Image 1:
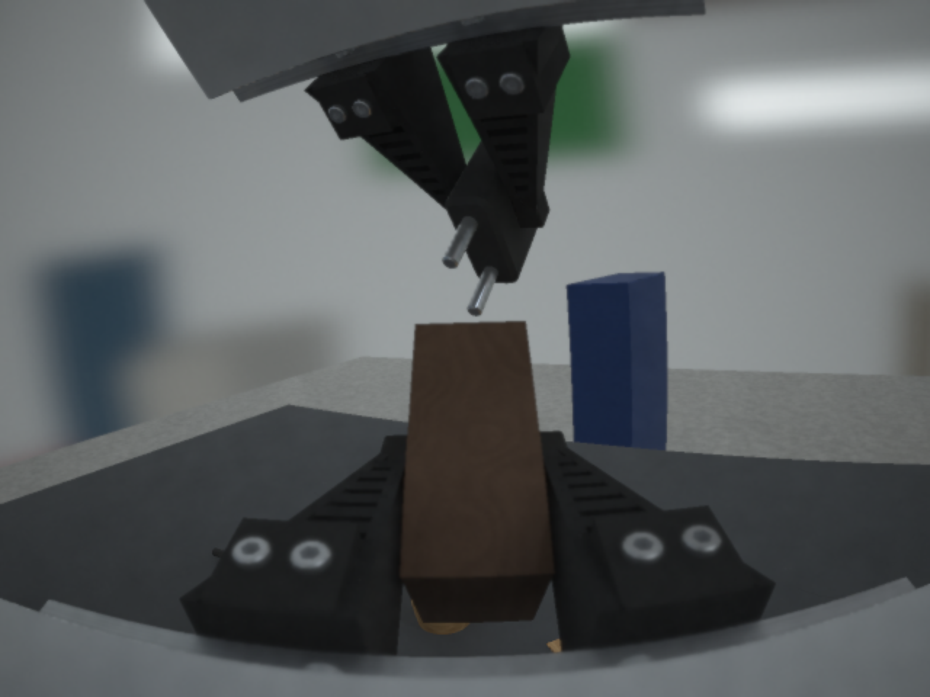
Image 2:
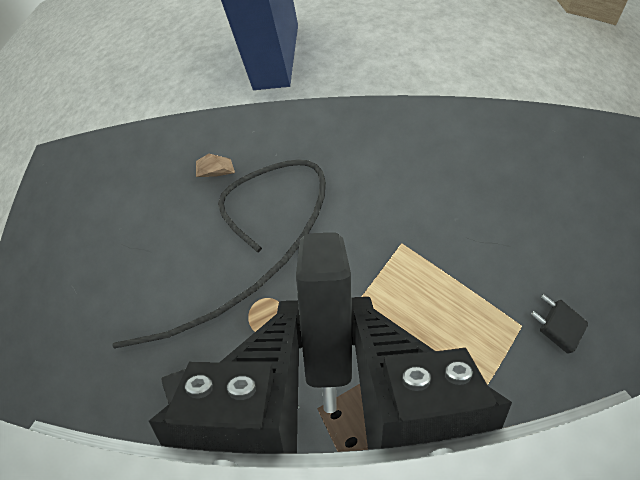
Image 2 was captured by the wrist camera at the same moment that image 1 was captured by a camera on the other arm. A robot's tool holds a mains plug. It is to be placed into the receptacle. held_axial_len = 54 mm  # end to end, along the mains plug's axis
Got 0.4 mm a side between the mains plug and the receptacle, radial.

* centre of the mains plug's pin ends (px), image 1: x=462, y=289
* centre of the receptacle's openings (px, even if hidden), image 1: x=448, y=369
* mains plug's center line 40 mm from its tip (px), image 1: x=506, y=192
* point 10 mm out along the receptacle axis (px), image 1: x=448, y=338
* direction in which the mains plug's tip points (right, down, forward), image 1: [-0.34, 0.81, -0.48]
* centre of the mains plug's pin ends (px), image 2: x=329, y=390
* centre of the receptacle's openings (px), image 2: x=343, y=427
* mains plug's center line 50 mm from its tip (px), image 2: x=322, y=261
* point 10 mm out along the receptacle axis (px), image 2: x=332, y=412
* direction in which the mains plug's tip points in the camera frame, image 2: [0.05, 0.94, 0.34]
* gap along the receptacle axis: 23 mm
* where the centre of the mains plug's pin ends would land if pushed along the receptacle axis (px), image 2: x=354, y=429
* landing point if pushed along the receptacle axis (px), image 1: x=462, y=357
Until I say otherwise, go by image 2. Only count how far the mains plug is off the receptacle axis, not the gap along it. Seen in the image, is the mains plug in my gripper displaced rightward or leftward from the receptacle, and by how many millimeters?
Rightward, 3 mm
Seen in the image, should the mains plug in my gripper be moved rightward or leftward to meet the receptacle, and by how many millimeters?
Leftward, 3 mm
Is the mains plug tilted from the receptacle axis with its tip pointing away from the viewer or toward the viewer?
away
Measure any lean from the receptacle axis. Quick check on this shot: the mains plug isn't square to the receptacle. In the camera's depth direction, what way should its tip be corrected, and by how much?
Toward the camera, 12°
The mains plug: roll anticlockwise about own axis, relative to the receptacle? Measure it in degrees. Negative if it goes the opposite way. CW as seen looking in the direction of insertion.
-17
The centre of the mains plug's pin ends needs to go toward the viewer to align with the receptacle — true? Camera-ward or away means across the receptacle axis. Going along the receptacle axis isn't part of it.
no
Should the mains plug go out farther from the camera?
Yes
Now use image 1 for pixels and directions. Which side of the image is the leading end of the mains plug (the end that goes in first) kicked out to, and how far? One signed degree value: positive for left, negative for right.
20°
